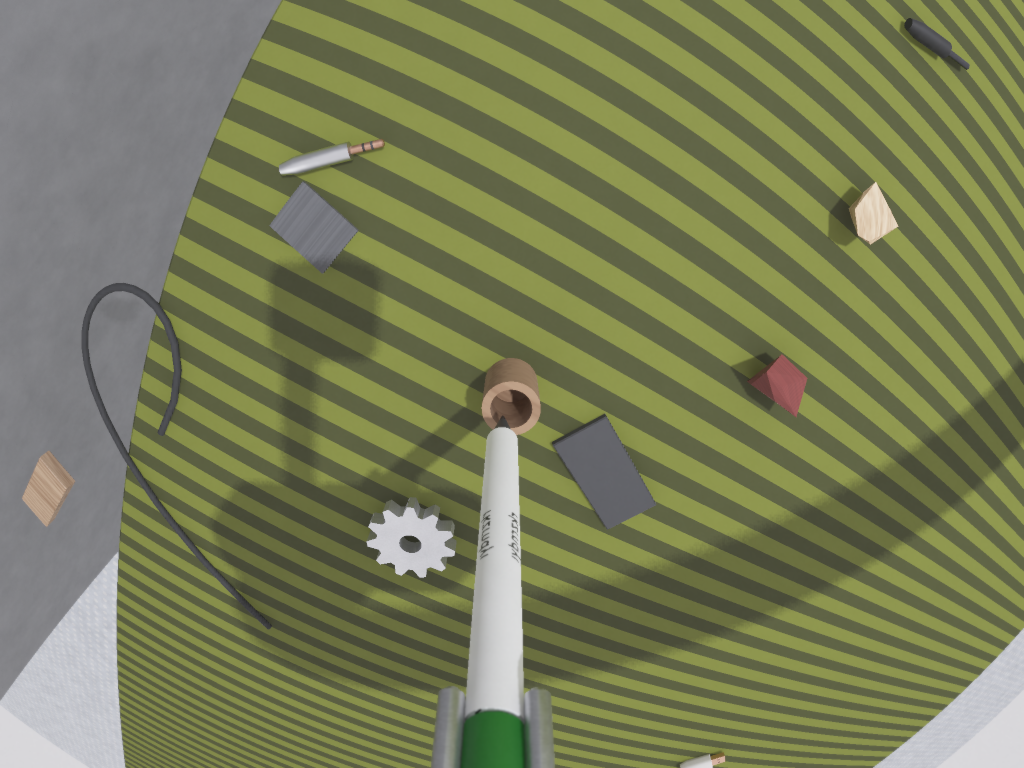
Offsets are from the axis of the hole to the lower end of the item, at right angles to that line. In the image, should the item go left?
No
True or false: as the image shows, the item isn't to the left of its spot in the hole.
False
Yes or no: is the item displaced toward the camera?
No
